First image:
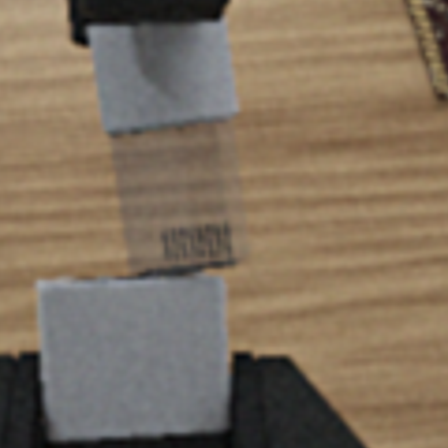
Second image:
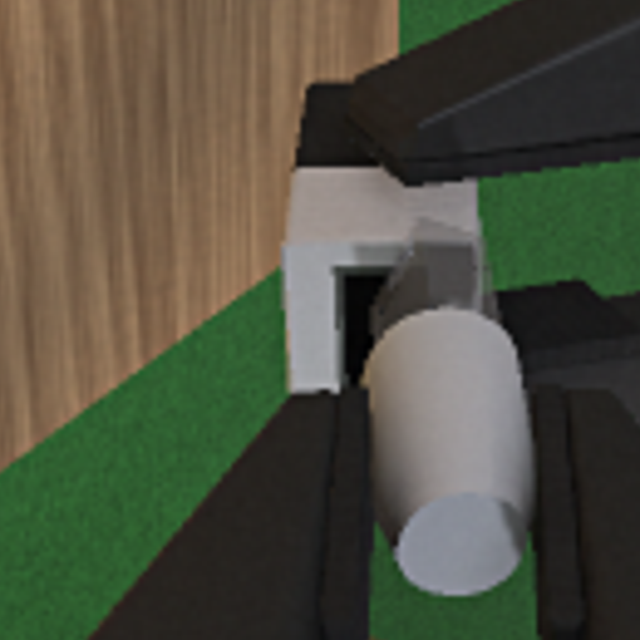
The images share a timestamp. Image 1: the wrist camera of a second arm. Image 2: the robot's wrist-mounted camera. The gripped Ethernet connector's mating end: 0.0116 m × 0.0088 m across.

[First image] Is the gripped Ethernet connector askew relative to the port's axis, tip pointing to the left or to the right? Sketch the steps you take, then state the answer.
Tip at (191, 267)
20 mm back along its center line: (164, 78)
If it were straight, that would be at (182, 77)
The difference has a component of 18.5 px to the left
At about 9.55 px/mm, that's 18.5 / 9.55 = 1.9 mm
Its back end leans asin(1.9 / 20) = 5° that way, so its tip points to the right
So: Right

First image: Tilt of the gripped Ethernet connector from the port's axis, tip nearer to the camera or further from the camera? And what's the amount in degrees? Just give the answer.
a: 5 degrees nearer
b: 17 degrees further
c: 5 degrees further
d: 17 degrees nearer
c

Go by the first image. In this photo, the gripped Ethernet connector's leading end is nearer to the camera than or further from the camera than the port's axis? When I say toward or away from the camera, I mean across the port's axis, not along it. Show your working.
The first image: tip at (191, 267), port at (126, 278)
The second image: tip at (426, 273), port at (382, 329)
Let g be the gap along the axis, d the offset away from the first image's camera, and s the offset to the right in the first image
s ≈ 7.0 mm
In the first image it looks 0.8 mm out along the axis: 1.0 g + 0.03 d = 0.8
In the second image it looks 3.8 mm across the axis (right is positive): -1.0 d + 0.03 s = 3.8
Solving: g = 0.9 mm, d = -3.6 mm
So: Nearer

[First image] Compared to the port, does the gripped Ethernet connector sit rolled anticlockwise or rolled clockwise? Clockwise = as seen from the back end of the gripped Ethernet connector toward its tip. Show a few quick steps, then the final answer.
Across its tip, its midline runs from (139, 272) to (243, 262)
Matched to the port, that would run from (137, 276) to (244, 259)
So it's rolled about 24° clockwise
So: Clockwise
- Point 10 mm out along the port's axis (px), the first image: (121, 185)
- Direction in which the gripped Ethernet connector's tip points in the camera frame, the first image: [0.14, 0.98, 0.16]
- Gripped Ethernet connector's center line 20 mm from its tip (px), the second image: (444, 405)
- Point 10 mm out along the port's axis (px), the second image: (379, 384)
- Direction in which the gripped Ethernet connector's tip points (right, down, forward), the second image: [-0.09, -0.61, 0.78]
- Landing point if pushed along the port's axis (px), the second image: (426, 268)
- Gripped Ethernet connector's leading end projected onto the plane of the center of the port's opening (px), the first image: (191, 276)

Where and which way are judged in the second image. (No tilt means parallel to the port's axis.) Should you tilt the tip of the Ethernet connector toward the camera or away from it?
away

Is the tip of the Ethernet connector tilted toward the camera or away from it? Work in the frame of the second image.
toward

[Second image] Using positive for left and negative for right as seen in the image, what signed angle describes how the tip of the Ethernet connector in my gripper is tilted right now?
5°
